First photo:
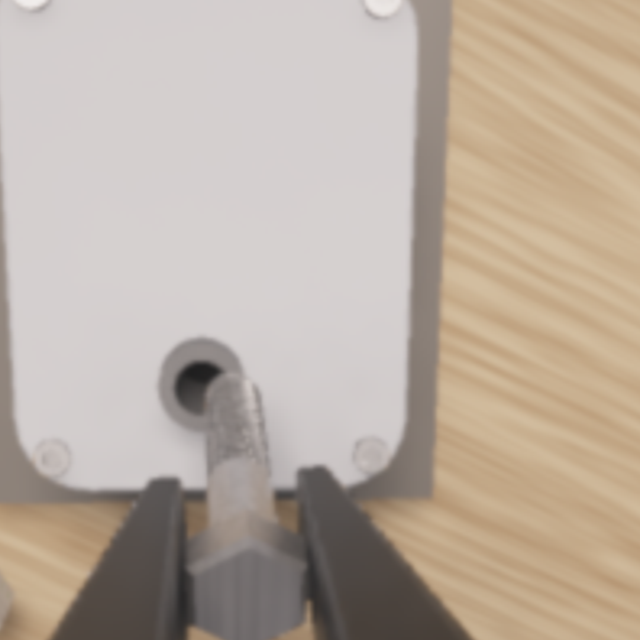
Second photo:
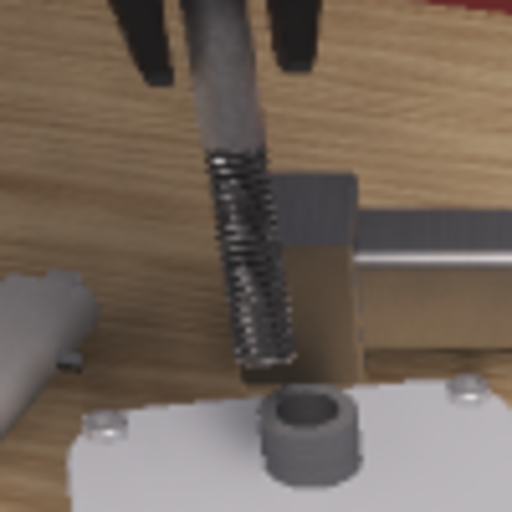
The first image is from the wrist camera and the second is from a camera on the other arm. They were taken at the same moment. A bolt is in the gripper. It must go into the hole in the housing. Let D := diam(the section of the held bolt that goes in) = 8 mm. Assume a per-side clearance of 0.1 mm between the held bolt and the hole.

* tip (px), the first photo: [233, 398]
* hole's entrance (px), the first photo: [201, 388]
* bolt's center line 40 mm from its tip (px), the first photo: [244, 550]
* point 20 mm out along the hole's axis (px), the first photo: [201, 413]
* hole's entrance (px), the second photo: [307, 410]
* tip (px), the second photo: [266, 358]
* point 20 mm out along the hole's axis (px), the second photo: [290, 266]
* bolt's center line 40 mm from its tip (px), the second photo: [215, 13]
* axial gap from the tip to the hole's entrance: 7.9 mm
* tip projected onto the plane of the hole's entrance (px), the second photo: [273, 412]
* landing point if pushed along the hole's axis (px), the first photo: [231, 388]
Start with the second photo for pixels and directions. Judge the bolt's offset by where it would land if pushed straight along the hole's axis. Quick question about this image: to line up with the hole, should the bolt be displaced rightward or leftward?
It should be displaced rightward.
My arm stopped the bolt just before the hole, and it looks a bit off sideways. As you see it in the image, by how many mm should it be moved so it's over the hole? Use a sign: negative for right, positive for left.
-4.4 mm
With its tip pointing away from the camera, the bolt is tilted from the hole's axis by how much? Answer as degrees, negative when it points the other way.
-15
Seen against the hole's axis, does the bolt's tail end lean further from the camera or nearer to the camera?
further
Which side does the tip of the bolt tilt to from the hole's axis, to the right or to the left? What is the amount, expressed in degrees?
right, 1°
